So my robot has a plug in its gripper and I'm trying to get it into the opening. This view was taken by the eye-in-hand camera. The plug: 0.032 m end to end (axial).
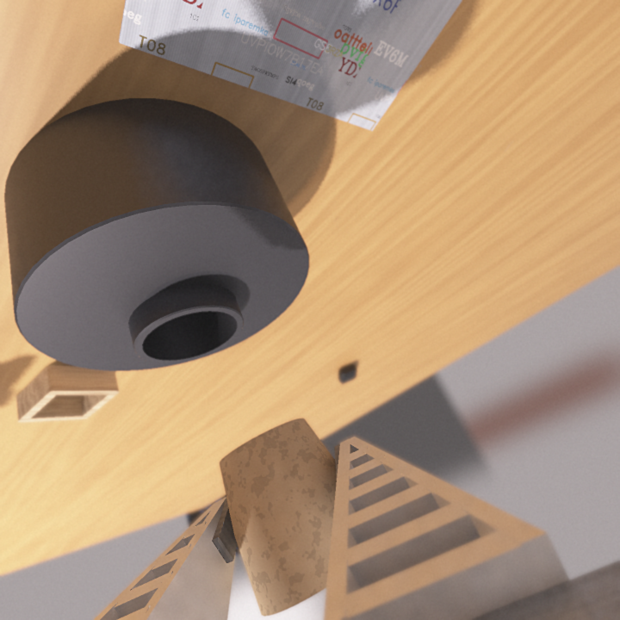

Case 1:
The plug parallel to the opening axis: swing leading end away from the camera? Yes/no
yes
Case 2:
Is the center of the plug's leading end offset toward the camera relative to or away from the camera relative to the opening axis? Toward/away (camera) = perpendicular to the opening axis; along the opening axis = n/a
toward
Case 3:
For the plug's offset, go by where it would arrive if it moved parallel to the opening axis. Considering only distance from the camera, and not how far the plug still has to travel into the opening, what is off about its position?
It is too close to the camera
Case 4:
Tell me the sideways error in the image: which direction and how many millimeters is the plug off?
Right, 9.9 mm
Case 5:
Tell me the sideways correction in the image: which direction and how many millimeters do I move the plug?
Left, 9.9 mm
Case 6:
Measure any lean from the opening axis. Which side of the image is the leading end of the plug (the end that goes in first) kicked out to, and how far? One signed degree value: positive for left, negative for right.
5.8°
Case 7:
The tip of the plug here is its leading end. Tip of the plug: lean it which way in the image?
Right
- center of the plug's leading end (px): (263, 441)
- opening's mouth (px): (192, 337)
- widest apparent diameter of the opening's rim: 98 px
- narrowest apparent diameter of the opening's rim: 43 px
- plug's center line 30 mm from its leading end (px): (319, 563)
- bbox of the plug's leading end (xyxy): [219, 417, 304, 464]
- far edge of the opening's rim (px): (199, 355)
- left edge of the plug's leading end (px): (219, 463)
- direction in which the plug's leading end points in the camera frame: [-0.47, -0.81, 0.36]
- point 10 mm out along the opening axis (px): (200, 365)
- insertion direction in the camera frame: [-0.38, -0.83, 0.41]
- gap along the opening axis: 40.9 mm
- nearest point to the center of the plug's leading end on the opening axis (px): (229, 464)
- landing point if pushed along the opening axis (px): (217, 308)
